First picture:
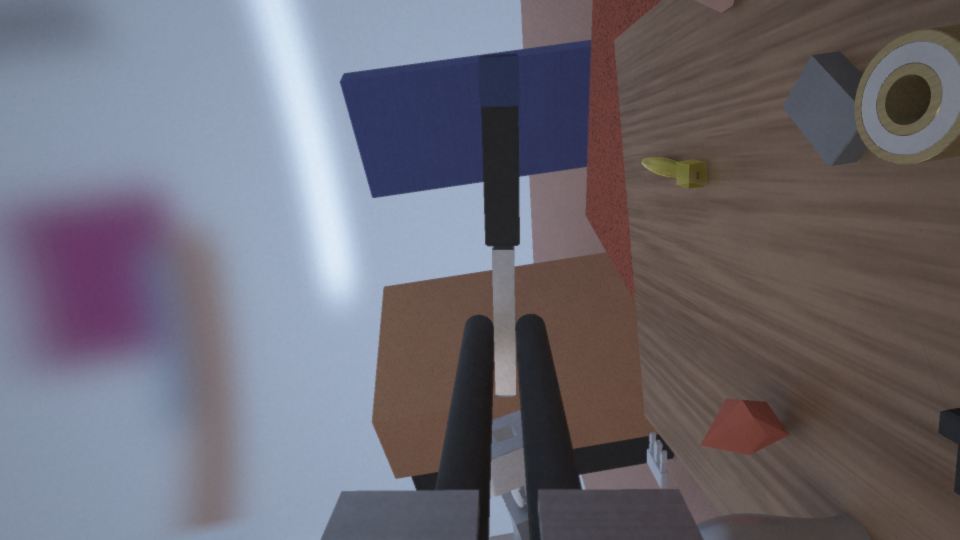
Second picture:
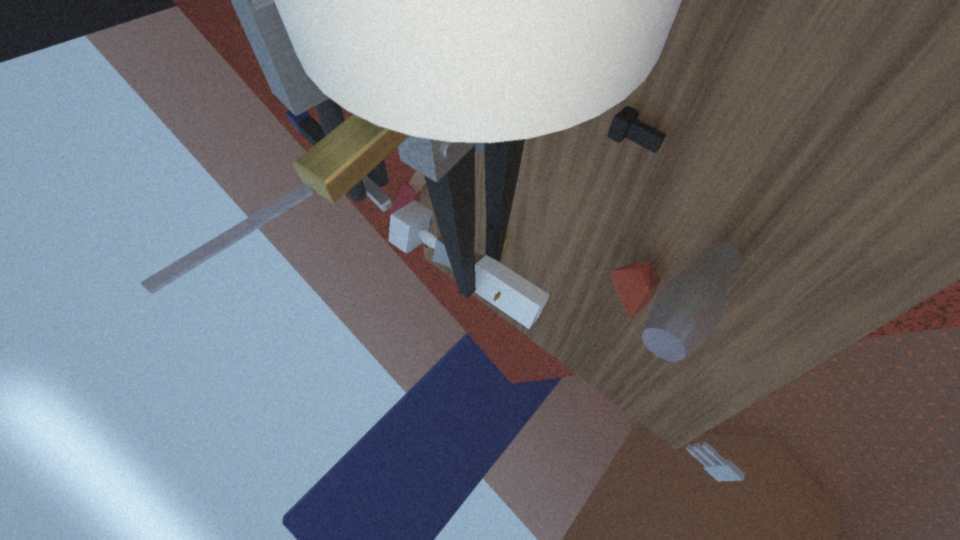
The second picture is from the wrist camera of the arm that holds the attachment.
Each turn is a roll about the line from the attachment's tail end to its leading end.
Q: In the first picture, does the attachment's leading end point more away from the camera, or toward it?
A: Toward
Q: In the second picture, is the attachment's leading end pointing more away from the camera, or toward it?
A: Away
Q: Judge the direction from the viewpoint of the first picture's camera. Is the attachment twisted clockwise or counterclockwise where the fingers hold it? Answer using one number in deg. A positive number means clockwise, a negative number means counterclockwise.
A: -21
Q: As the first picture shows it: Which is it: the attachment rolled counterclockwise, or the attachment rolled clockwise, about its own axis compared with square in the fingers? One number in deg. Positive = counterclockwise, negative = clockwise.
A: 21
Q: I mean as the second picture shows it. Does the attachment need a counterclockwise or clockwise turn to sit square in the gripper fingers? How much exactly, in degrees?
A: Counterclockwise, 21°
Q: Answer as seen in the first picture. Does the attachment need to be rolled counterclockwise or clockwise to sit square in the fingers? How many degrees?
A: Clockwise, 21°
